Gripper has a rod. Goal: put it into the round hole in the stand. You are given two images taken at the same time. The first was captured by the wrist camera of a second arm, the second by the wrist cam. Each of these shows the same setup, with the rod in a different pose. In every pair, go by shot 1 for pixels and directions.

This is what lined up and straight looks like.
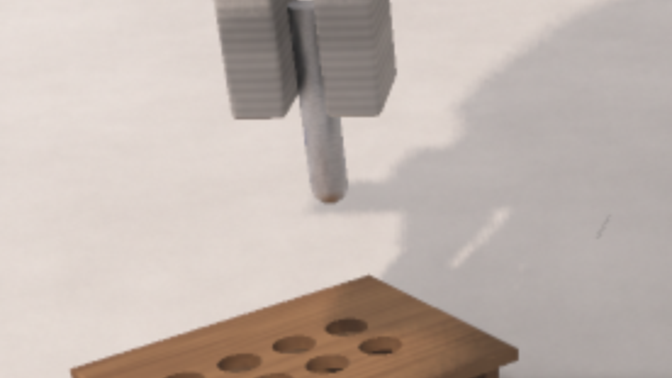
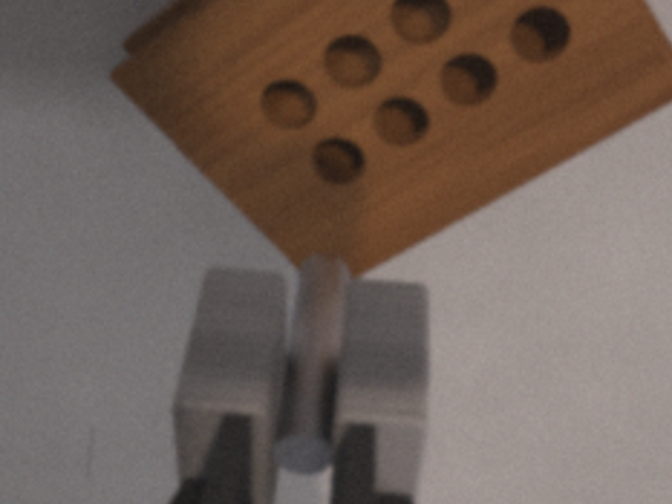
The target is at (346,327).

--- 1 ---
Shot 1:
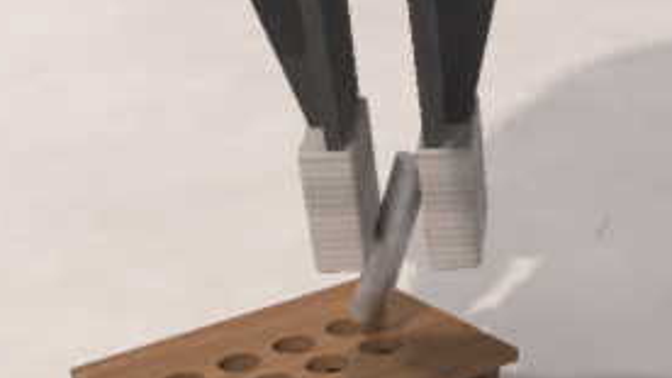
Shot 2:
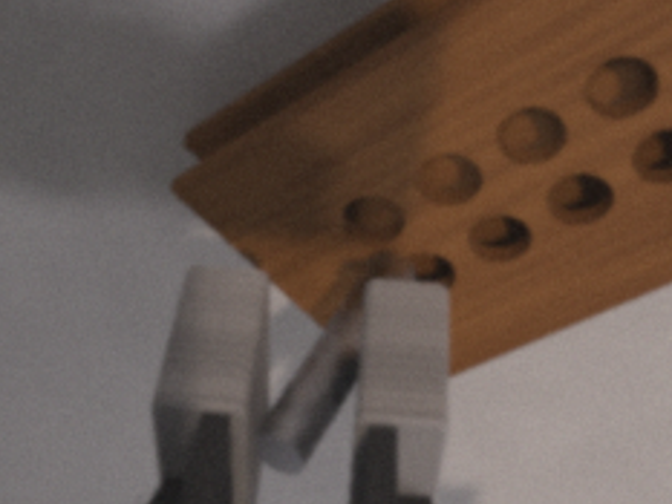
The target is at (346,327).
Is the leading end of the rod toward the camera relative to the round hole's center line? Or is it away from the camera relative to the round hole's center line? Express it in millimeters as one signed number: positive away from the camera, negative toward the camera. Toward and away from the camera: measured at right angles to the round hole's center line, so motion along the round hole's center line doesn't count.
-3
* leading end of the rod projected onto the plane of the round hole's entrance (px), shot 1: (363,332)

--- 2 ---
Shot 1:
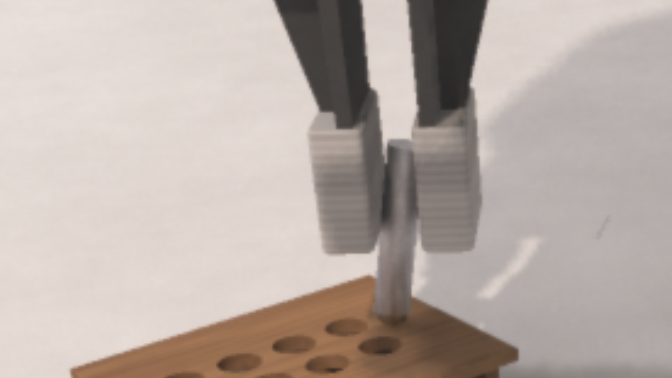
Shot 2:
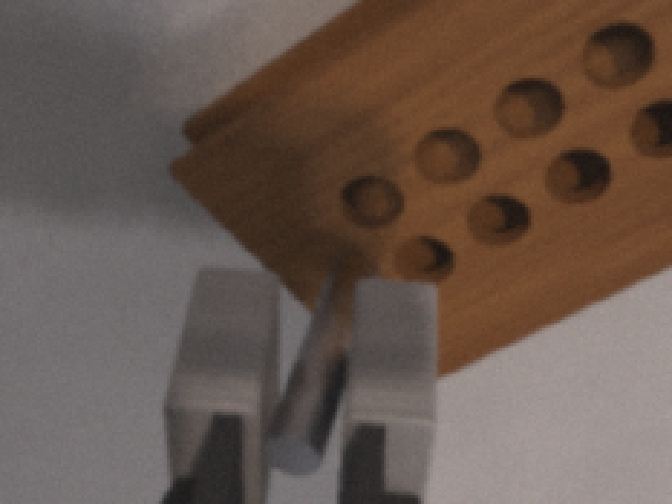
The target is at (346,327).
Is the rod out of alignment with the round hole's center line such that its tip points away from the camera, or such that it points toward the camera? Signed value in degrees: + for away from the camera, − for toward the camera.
-1
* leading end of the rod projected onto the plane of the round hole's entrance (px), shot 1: (390,325)
